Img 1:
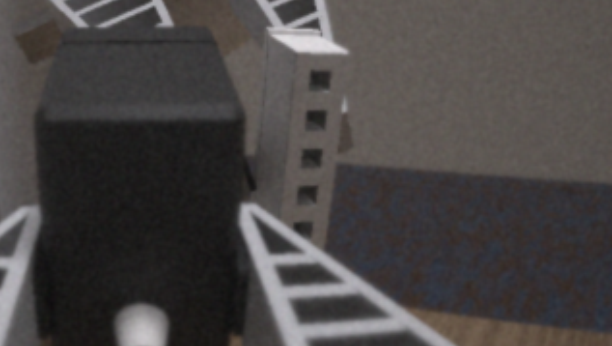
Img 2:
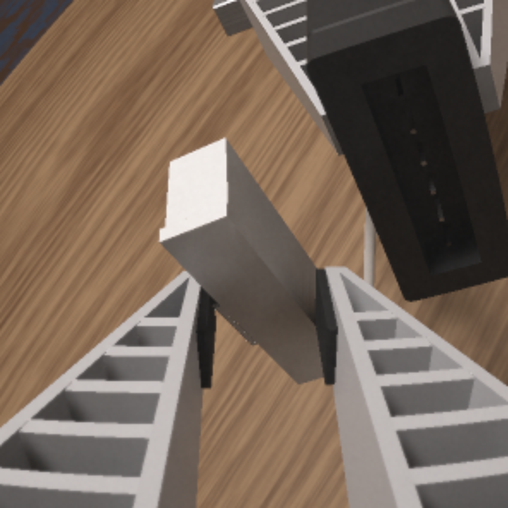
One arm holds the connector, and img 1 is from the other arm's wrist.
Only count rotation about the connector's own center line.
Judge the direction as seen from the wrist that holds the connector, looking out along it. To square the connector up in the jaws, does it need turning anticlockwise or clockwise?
Clockwise

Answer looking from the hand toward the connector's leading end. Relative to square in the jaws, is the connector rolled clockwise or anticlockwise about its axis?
Anticlockwise

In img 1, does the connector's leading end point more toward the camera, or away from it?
Toward

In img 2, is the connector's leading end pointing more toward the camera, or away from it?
Away
